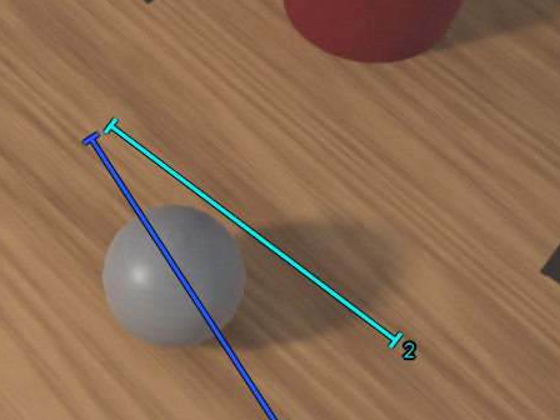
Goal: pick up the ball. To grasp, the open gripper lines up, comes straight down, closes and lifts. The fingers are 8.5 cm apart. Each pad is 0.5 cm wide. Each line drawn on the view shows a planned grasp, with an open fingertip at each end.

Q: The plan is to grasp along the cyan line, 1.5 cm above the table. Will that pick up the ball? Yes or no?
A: No
